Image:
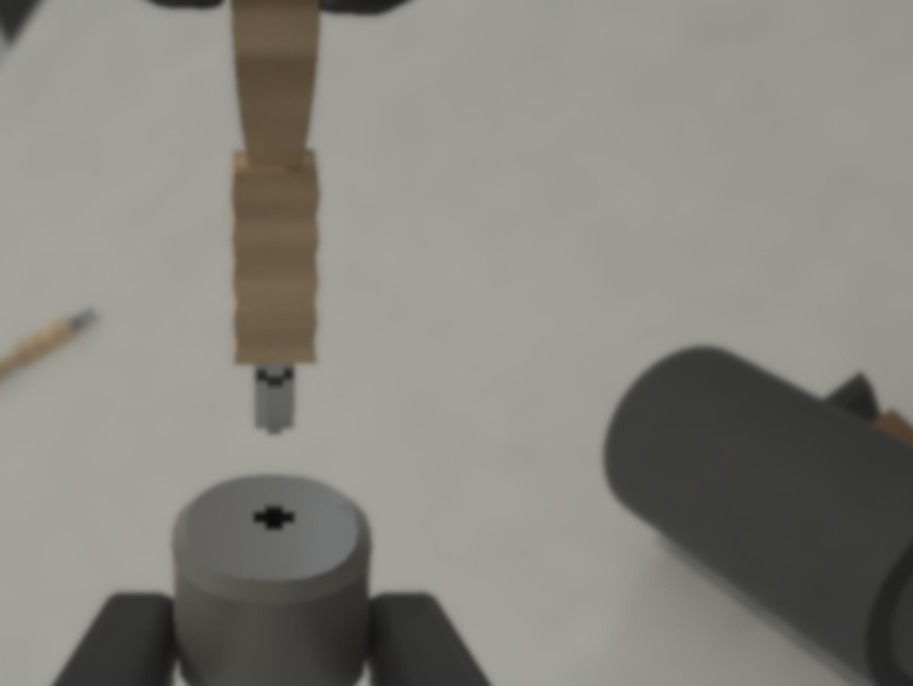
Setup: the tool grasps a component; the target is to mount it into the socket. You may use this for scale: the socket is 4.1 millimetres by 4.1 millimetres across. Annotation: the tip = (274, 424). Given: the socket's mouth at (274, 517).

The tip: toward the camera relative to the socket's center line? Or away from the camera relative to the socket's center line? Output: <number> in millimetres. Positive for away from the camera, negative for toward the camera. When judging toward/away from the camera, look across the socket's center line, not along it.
0.5
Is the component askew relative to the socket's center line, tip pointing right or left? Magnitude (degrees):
0°
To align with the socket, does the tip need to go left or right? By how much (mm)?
0.0 mm
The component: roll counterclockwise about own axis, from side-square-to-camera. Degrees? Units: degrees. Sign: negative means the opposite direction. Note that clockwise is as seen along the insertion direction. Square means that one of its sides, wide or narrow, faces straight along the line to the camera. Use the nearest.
2
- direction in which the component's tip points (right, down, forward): [0.00, 0.78, 0.62]
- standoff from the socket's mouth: 10.4 mm
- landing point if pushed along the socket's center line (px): (274, 514)
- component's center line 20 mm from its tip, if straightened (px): (274, 228)
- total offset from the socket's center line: 0.5 mm
